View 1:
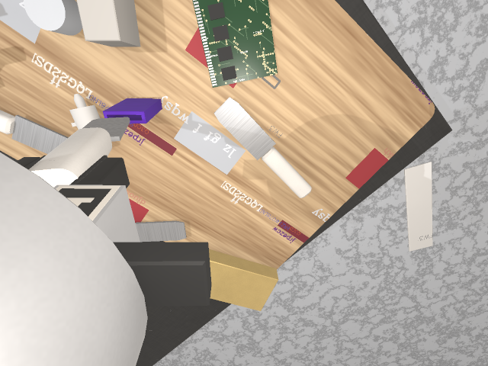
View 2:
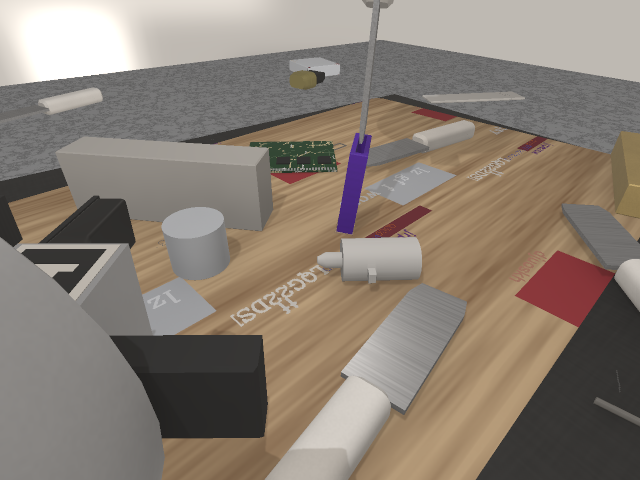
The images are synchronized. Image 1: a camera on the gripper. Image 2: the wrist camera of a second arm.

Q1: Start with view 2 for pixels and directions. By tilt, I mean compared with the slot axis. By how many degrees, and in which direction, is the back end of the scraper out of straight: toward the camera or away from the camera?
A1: 16°, away from the camera
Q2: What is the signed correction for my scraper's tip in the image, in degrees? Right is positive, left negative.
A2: -4°
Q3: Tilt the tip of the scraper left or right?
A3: Left
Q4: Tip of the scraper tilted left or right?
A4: Right
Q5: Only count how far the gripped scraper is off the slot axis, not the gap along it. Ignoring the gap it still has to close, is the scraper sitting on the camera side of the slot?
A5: Yes
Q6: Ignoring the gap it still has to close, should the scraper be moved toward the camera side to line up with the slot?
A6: No
